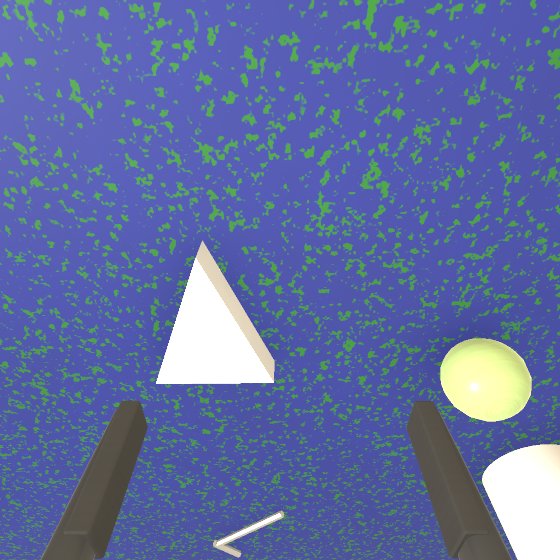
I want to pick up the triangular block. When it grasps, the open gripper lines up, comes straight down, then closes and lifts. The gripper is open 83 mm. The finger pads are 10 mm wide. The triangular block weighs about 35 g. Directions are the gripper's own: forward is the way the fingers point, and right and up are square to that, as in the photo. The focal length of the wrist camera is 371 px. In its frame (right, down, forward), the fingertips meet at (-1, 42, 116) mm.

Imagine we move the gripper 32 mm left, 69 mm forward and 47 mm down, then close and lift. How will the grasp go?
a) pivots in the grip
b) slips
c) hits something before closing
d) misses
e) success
e

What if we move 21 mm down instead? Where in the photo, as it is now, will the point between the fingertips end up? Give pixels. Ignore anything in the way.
(277, 453)

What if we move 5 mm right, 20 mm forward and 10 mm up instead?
(292, 346)
